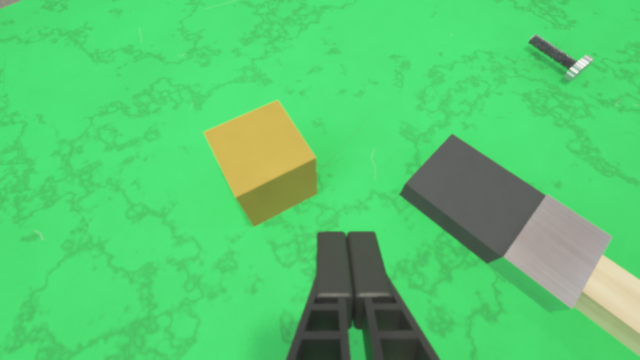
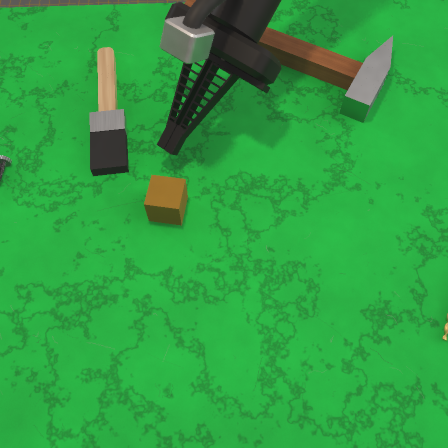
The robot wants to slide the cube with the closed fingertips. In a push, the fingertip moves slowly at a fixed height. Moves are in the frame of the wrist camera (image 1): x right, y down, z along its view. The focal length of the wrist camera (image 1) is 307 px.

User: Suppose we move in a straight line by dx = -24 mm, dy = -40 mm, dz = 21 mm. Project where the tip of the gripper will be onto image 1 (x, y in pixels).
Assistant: [280, 134]

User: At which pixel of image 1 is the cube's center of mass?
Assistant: [265, 165]

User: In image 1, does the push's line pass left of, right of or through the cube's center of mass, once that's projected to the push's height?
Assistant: Right of it

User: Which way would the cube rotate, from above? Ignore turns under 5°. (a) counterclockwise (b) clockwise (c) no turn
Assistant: a
